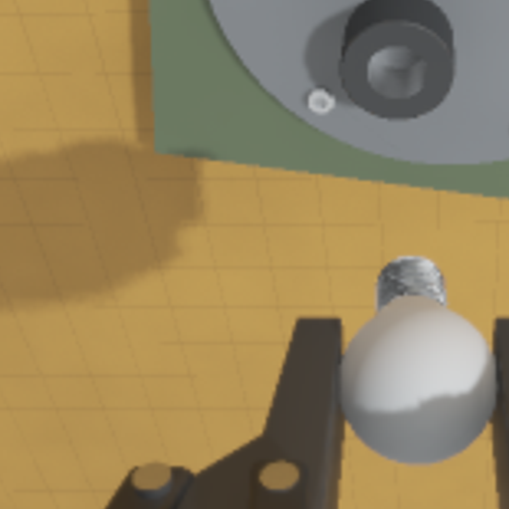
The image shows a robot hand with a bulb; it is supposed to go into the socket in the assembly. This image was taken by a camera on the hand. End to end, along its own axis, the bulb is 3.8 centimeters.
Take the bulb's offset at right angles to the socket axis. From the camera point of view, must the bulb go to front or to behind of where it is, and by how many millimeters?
To front, 7 mm

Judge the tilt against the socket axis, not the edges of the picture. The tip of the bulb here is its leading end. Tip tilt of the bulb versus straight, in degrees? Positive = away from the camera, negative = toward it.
+9.8°

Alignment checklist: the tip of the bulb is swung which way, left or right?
left

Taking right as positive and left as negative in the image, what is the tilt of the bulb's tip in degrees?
-3.4°

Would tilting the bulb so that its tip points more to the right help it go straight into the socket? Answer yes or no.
yes

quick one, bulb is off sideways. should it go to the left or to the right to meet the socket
to the left

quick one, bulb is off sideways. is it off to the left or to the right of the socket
to the right
